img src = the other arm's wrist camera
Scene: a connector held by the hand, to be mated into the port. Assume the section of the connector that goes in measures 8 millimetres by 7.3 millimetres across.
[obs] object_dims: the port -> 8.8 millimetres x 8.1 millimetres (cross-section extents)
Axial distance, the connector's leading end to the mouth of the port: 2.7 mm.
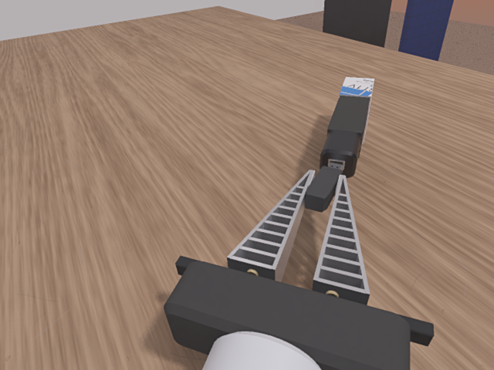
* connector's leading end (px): [336, 168]
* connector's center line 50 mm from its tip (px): [314, 202]
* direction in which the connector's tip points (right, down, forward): [0.45, -0.43, 0.79]
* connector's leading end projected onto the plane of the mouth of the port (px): [336, 166]
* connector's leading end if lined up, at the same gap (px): [335, 168]
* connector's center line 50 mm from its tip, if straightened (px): [322, 214]
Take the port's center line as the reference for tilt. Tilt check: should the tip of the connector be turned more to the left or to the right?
left
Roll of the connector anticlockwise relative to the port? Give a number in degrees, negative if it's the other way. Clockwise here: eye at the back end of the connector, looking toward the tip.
-1.6
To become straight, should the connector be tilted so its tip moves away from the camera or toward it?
It should be tilted so its tip moves toward the camera.
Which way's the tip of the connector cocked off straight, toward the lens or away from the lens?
Away
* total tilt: 10.3°
